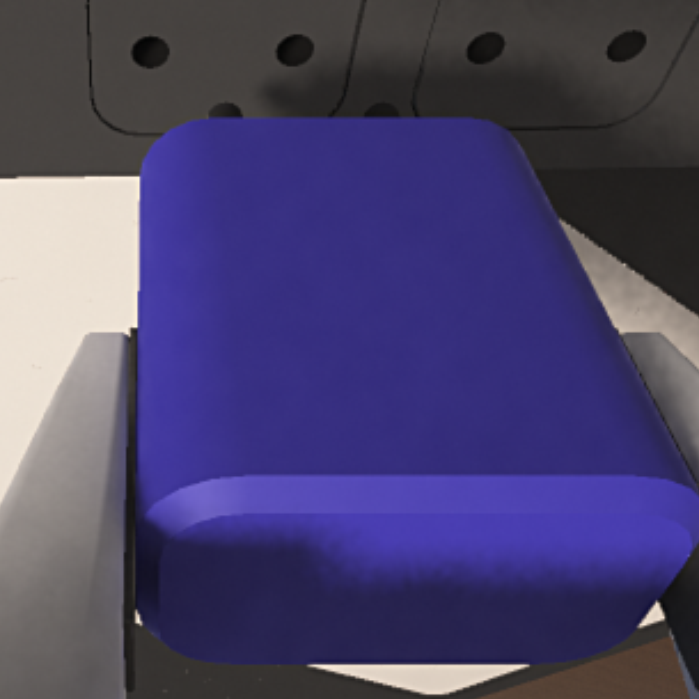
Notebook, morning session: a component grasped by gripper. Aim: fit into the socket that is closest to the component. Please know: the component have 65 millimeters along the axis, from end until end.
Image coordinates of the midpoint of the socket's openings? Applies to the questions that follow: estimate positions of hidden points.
[222, 51]

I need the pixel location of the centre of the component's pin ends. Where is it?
[302, 115]

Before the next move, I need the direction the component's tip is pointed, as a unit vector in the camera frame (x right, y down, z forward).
[0.00, -0.69, 0.73]

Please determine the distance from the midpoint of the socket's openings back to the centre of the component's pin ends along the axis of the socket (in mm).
13.3 mm

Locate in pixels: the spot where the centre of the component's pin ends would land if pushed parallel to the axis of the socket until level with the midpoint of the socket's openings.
[287, 50]

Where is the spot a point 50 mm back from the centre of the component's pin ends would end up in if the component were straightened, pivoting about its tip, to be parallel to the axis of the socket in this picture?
[383, 478]

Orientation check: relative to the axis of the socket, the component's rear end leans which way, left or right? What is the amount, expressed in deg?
0°

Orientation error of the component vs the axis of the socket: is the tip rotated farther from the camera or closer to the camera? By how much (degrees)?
farther, 8°

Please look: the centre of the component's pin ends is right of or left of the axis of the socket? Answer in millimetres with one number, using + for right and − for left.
+8.3

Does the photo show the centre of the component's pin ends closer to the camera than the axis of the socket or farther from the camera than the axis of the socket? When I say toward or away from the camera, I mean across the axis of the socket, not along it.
farther

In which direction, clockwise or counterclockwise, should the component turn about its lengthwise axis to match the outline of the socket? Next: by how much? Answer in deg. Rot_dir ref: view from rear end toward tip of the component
clockwise, 1°
